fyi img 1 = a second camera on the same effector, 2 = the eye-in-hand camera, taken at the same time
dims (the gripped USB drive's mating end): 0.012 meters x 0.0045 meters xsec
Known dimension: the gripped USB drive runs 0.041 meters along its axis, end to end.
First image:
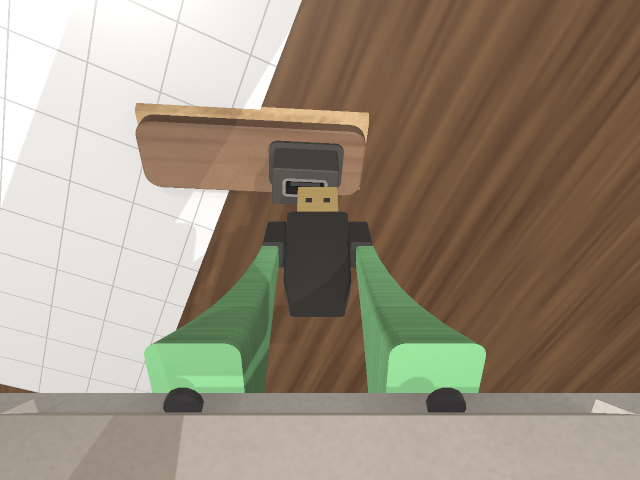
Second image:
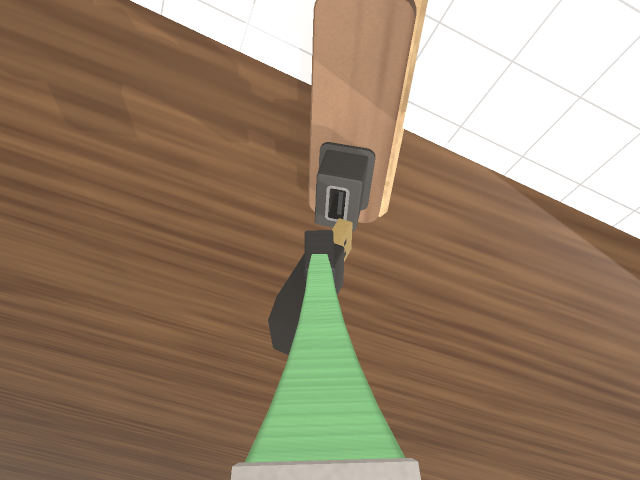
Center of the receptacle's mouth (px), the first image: [304, 188]
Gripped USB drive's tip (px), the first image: [317, 191]
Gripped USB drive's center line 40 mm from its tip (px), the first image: [317, 307]
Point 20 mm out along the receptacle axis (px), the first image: [303, 227]
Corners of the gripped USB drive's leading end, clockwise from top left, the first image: [297, 186], [337, 186], [337, 196], [298, 196]
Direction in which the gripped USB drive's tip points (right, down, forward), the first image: [0.00, -0.79, 0.61]
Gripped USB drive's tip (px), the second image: [345, 233]
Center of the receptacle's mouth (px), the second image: [336, 204]
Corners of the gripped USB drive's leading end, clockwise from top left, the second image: [338, 217], [352, 221], [351, 249], [338, 245]
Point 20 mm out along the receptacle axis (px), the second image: [322, 250]
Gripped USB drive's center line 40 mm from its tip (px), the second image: [285, 337]
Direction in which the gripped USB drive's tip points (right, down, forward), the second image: [0.41, -0.66, 0.63]
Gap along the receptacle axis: 7.9 mm
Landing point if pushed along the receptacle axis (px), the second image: [350, 216]
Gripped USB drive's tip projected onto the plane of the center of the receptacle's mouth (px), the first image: [317, 177]
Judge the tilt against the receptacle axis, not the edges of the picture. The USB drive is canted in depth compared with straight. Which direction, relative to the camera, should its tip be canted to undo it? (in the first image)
Away from the camera
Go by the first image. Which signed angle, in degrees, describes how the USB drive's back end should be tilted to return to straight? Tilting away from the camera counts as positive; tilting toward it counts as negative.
-11°
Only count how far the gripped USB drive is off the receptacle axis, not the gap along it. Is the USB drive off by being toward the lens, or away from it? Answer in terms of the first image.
Toward the lens, 4.4 mm.
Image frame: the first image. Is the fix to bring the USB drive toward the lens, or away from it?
Away from the lens, 4.4 mm.
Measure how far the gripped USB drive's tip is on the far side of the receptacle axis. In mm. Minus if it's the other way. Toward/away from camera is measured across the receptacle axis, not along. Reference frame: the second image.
3.3
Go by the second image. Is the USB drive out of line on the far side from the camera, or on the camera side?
On the far side from the camera, 3.3 mm.
